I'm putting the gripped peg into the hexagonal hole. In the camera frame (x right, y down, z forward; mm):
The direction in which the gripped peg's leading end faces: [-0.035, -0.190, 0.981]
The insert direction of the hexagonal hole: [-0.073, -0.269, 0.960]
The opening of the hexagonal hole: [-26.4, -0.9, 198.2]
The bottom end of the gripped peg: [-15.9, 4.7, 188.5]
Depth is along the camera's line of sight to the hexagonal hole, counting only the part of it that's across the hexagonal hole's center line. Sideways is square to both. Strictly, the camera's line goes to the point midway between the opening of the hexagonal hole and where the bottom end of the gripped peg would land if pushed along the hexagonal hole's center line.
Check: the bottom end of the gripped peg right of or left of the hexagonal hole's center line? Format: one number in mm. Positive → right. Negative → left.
10
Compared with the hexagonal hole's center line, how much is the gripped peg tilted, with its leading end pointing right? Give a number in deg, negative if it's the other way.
3
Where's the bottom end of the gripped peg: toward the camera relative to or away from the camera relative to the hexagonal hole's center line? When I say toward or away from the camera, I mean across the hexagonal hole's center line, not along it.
Away
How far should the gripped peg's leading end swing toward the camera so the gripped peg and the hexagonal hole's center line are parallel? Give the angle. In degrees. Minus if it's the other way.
4
